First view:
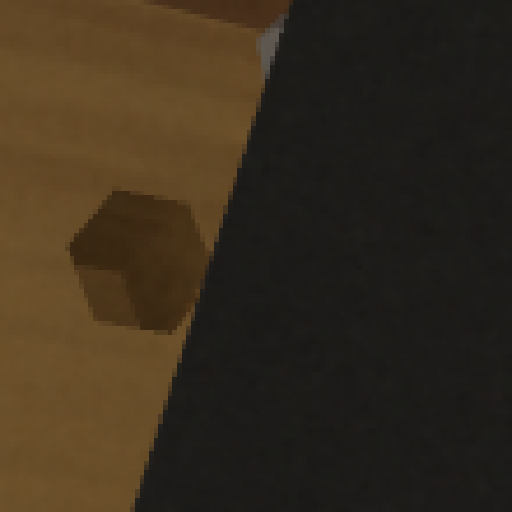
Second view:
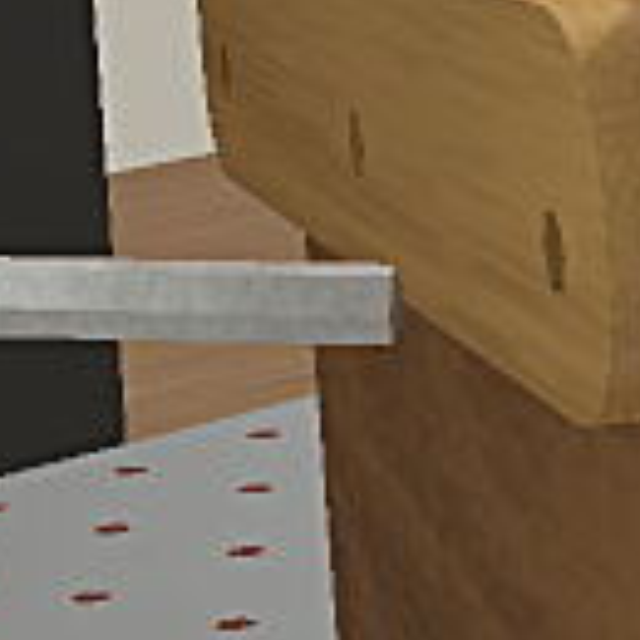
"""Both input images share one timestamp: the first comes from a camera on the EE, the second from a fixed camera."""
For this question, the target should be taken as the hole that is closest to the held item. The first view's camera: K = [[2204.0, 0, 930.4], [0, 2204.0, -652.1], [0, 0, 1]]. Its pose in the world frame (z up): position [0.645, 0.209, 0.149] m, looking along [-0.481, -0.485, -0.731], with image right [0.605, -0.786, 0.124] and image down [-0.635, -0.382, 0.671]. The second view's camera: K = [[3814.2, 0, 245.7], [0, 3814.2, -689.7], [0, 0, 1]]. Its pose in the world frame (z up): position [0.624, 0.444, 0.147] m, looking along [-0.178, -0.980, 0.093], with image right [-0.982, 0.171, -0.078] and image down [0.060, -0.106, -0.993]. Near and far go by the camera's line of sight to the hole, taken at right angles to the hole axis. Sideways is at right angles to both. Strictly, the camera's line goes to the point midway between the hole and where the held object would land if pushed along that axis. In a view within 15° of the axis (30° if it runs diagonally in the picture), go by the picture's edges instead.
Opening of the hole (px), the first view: (143, 260)
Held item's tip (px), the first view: (303, 74)
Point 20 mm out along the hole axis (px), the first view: (379, 23)
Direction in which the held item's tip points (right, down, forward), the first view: [-0.82, 0.44, 0.37]
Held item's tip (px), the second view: (398, 305)
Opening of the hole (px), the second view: (553, 250)
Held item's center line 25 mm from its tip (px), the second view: (47, 297)
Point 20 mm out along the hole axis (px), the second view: (275, 280)
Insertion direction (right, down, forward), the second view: [0.98, -0.06, 0.18]
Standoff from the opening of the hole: 11.3 mm
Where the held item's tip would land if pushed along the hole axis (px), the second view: (552, 288)
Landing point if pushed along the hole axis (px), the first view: (178, 201)
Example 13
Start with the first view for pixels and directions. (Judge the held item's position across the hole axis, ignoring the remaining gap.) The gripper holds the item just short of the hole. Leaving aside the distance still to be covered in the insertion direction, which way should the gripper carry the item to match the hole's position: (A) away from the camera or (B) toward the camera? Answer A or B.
B
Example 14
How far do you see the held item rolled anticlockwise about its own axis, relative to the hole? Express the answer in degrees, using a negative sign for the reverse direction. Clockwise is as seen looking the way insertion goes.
-7.4
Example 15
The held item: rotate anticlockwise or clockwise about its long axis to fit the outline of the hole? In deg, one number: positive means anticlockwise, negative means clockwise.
7.4
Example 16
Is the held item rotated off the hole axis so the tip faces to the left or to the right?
Left
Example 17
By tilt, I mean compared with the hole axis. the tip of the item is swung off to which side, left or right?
left
